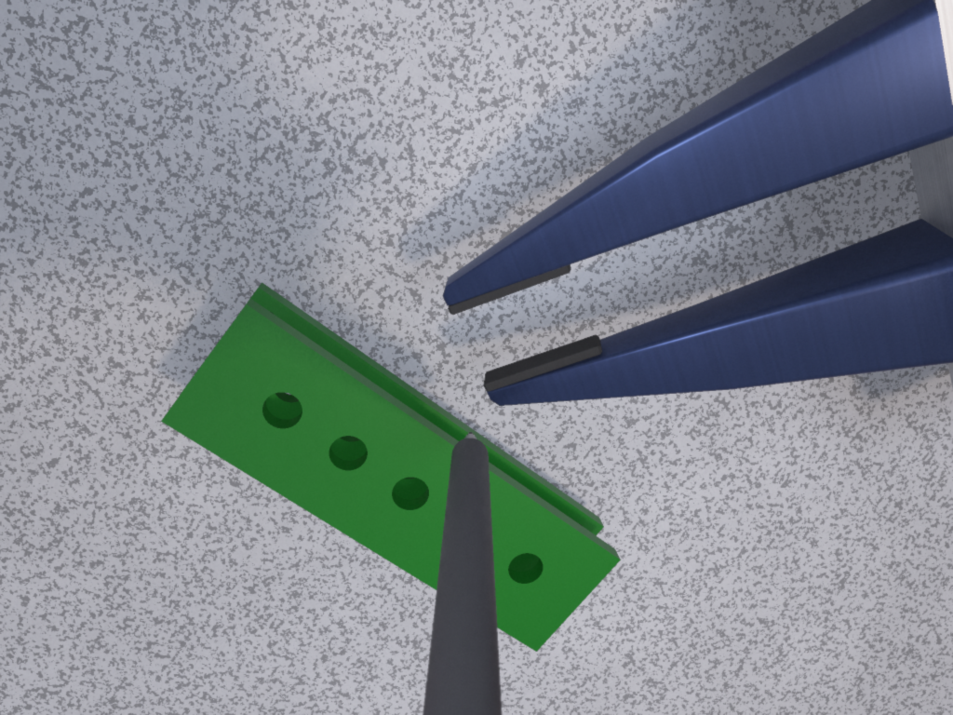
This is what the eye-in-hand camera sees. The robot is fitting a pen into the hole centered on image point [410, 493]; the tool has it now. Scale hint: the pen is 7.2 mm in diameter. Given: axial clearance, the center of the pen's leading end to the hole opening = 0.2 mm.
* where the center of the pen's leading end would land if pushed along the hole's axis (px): (470, 432)
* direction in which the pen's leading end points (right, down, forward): [0.00, -0.16, 0.99]
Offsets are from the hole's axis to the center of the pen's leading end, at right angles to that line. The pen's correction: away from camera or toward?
Away from the camera.
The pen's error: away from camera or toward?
Toward the camera.
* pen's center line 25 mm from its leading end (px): (469, 467)
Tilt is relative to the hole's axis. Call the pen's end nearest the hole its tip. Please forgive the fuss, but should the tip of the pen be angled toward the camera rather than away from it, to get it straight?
Yes
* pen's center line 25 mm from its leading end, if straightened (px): (483, 487)
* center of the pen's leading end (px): (470, 433)
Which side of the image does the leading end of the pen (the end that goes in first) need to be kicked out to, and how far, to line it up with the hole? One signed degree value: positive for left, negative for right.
4.9°
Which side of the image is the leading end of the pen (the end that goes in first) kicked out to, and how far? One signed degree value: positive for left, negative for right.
-4.9°
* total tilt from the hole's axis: 10.9°
